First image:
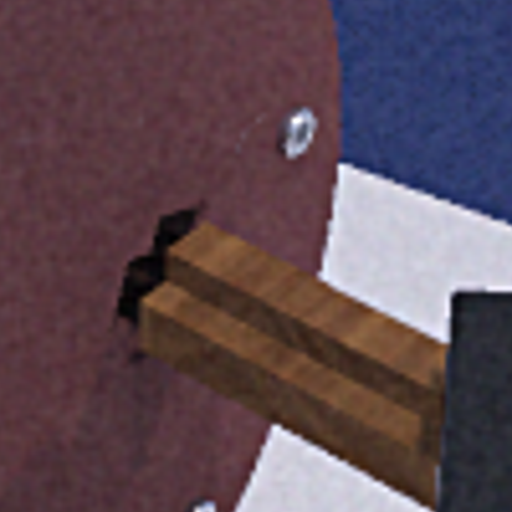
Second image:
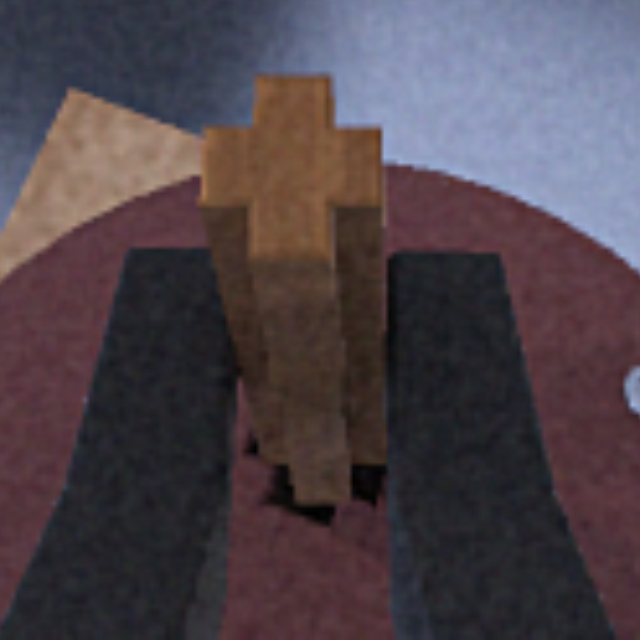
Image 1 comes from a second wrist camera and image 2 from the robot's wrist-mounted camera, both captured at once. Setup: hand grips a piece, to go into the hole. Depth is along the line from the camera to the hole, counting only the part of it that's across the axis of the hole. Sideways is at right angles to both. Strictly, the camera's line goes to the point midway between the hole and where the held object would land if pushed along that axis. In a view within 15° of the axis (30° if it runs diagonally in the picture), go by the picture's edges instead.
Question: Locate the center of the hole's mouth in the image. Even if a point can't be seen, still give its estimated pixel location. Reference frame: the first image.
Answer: (165, 282)
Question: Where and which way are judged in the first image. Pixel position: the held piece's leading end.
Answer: (183, 289)
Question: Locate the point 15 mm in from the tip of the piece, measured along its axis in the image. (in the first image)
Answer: (329, 366)
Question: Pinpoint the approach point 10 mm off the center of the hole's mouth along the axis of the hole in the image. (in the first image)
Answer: (266, 332)
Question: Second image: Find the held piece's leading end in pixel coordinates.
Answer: (324, 434)
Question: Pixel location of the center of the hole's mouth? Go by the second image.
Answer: (323, 443)
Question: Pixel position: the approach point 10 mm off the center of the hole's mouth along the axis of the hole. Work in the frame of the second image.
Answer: (324, 408)
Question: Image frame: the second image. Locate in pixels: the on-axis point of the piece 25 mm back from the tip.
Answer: (316, 363)
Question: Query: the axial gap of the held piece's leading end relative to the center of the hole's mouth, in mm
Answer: 1.6
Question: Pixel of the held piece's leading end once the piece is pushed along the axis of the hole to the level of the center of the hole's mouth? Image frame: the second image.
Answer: (324, 440)
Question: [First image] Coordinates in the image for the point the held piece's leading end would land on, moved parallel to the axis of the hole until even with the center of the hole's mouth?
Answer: (168, 281)
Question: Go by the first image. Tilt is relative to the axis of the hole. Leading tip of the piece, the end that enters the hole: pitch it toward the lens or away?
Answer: Toward the lens
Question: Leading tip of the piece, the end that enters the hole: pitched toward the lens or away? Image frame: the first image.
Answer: Away
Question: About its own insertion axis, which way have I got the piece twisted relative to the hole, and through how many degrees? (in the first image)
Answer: Counterclockwise, through 20 degrees.
